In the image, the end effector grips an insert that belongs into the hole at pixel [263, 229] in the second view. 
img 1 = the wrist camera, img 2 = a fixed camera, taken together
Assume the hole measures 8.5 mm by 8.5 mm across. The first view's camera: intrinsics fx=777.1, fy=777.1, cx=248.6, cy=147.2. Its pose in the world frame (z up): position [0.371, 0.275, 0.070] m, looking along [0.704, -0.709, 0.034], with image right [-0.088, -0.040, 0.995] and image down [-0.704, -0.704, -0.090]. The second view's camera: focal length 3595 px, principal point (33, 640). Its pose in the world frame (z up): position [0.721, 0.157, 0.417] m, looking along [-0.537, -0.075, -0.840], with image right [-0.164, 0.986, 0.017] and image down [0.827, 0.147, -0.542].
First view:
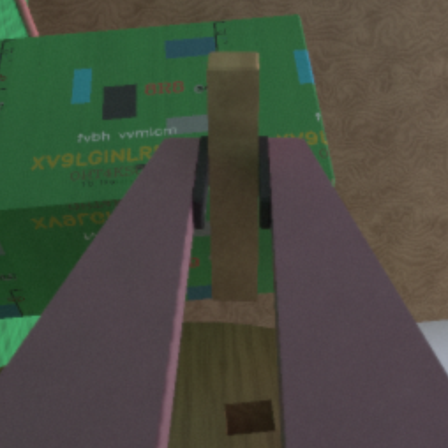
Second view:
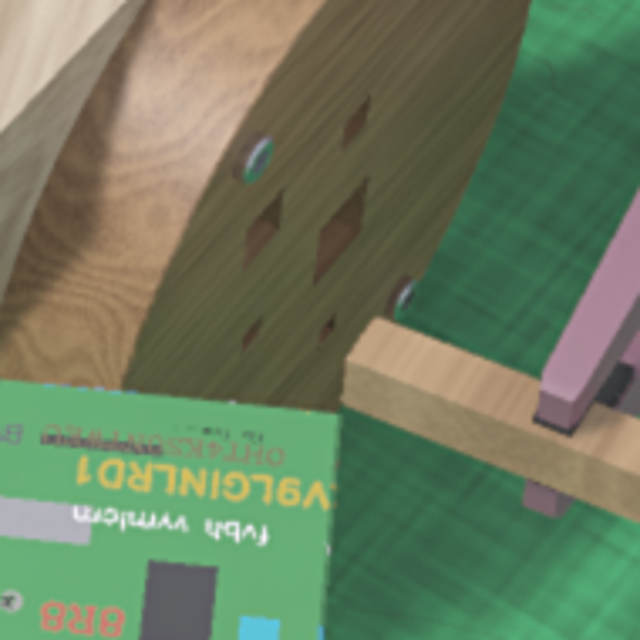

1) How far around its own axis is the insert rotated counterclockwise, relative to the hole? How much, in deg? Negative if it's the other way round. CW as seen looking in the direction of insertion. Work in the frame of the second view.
-4

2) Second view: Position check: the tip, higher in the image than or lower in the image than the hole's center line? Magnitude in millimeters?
8.3 mm lower

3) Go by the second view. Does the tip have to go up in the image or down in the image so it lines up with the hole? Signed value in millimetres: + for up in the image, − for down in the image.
8.3

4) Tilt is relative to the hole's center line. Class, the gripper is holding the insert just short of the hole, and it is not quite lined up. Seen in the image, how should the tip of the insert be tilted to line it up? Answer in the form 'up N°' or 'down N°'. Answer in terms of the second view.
up 7°

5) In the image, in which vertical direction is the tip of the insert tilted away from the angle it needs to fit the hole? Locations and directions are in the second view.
Down

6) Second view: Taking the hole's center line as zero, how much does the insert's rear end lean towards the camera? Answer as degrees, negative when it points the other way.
-1

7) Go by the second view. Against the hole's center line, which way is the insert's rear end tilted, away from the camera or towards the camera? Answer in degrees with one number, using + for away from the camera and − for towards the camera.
1

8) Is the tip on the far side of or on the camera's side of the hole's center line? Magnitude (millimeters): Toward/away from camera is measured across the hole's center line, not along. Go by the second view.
5.4 mm to the camera's side

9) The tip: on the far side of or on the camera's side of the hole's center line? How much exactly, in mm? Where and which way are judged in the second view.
5.4 mm to the camera's side

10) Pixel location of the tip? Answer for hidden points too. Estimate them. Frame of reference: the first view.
(235, 288)

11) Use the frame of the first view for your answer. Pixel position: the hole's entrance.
(249, 417)

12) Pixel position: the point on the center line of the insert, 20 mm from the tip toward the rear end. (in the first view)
(234, 190)

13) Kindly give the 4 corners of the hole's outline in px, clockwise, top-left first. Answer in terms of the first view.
(224, 404), (271, 399), (275, 430), (226, 435)

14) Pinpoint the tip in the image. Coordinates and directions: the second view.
(357, 359)

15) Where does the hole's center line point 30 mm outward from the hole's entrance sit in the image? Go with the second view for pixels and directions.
(468, 342)

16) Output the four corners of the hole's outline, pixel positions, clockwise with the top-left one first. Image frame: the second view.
(284, 185), (279, 229), (241, 272), (246, 229)

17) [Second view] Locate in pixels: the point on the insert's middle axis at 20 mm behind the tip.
(508, 419)

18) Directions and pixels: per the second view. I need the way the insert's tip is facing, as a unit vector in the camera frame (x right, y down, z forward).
[-0.87, -0.38, 0.31]

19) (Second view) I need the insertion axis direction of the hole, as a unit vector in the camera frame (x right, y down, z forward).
[-0.81, -0.49, 0.30]

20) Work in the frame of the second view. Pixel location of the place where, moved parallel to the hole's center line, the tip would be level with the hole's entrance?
(218, 282)

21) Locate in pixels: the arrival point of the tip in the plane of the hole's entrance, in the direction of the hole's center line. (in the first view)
(243, 383)
